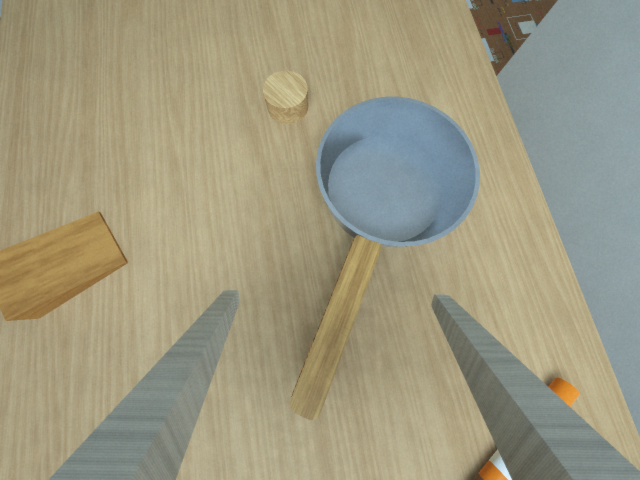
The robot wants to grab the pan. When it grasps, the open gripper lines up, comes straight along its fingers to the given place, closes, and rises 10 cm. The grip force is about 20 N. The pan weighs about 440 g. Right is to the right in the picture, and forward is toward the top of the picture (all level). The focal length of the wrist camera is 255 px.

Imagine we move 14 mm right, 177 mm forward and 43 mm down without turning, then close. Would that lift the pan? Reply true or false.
false

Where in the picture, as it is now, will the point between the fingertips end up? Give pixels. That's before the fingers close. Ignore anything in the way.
(346, 88)
